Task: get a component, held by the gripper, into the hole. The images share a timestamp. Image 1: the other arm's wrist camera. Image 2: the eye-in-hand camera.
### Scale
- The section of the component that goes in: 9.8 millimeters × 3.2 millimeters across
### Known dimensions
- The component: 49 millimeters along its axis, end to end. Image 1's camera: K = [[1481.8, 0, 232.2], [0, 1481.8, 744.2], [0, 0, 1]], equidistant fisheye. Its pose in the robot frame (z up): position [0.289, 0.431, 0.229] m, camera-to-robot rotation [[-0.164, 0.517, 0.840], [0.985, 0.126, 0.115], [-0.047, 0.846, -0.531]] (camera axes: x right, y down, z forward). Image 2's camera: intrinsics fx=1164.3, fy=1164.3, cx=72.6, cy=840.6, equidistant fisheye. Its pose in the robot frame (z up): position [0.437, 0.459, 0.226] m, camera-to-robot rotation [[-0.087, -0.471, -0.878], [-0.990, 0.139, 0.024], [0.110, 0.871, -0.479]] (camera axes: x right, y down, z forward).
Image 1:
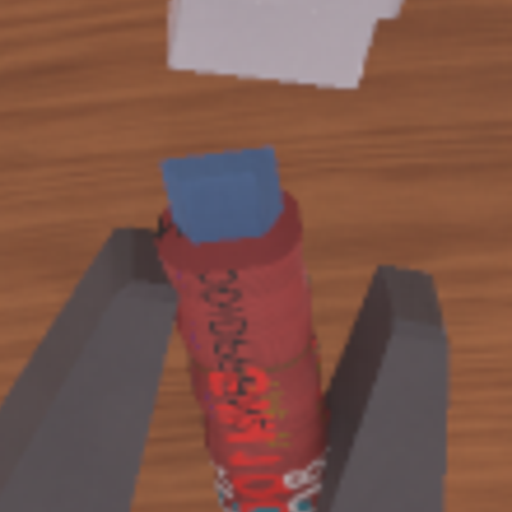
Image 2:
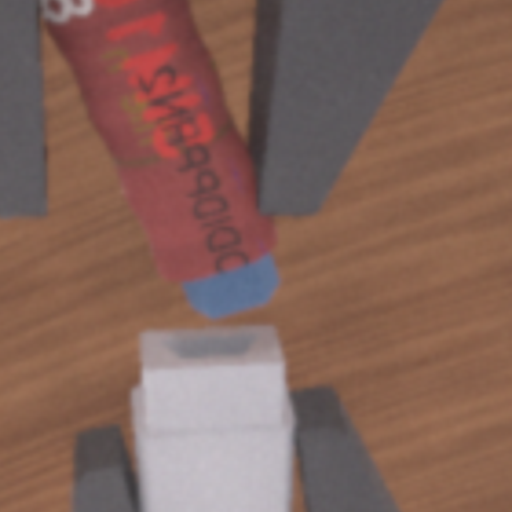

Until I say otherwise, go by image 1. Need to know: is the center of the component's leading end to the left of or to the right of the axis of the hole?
left

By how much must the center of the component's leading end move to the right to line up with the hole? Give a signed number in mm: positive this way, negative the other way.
1.7

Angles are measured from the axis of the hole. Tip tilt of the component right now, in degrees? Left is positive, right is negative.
+16.8°

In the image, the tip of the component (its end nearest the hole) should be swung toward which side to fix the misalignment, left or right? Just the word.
right

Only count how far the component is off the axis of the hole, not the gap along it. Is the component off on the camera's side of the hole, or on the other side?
the camera's side

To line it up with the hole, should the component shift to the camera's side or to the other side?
the other side
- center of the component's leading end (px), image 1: (216, 164)
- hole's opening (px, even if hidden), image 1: (262, 49)
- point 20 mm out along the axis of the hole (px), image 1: (224, 217)
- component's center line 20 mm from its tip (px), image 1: (246, 322)
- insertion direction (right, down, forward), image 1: [0.16, -0.44, -0.88]
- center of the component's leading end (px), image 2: (238, 303)
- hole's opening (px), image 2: (210, 346)
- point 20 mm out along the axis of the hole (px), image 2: (205, 190)
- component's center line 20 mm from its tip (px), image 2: (174, 143)
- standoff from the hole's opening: 8.9 mm
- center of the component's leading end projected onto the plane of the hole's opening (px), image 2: (238, 371)
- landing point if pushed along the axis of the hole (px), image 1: (233, 84)
